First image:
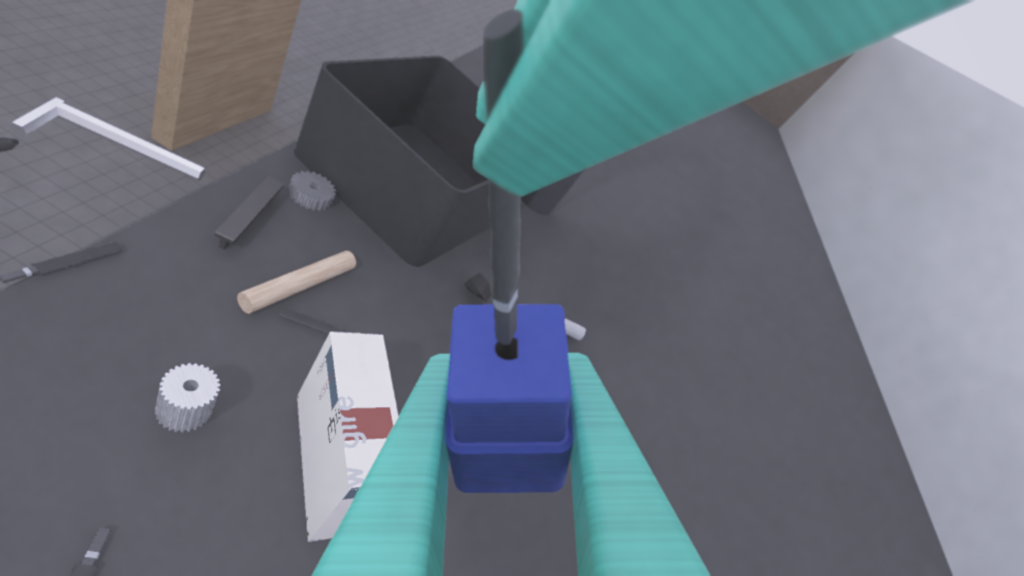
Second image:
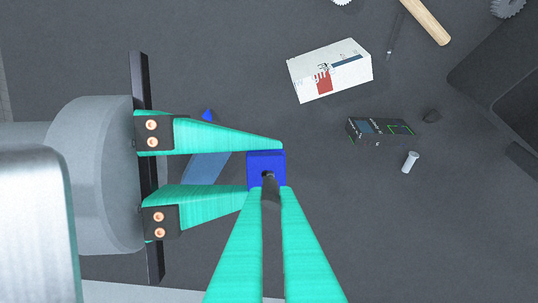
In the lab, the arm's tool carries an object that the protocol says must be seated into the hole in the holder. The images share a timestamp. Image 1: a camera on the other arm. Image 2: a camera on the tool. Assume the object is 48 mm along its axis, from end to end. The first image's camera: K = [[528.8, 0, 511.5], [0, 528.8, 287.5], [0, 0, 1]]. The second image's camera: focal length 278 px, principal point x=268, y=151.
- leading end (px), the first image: x=507, y=335
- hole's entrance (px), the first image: x=508, y=348
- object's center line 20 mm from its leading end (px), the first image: x=506, y=244
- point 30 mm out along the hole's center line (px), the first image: x=507, y=197
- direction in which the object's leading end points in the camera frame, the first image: [0.00, 0.66, 0.75]
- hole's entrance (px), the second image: x=265, y=174
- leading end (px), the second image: x=270, y=174
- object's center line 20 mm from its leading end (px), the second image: x=270, y=184
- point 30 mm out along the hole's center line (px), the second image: x=264, y=190
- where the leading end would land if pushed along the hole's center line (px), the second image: x=270, y=173
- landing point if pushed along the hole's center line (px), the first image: x=507, y=336

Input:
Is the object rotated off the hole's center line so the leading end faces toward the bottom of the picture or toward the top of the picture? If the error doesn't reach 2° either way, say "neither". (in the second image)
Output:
neither

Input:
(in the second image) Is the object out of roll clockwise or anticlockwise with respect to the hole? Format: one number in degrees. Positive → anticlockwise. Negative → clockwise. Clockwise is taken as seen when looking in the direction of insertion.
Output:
-22.7

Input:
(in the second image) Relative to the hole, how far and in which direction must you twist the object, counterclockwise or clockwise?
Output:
Twist it 22.7° counterclockwise.

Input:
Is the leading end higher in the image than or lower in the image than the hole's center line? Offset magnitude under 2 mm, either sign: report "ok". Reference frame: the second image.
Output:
ok

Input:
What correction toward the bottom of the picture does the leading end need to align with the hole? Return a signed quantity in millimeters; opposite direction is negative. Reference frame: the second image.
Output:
0.4

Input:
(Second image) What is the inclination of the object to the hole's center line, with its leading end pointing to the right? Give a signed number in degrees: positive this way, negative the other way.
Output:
0.0

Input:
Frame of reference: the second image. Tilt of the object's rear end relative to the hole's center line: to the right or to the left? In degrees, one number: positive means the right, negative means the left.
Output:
0.0
